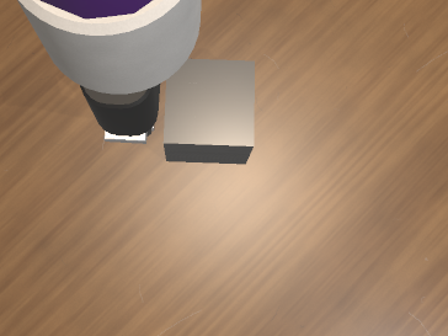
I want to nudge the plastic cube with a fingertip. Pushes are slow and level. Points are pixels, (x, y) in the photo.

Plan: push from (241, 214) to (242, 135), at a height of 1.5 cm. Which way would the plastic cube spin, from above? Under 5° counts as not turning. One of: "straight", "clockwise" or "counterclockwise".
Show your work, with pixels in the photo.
In the photo, it goes mostly up.
The center of mass is at (208, 113). Projected to the push's height, it's at (207, 118).
The push's line passes right of the center of mass.
Pushing up, right of the center of mass, turns it counterclockwise.
Answer: counterclockwise
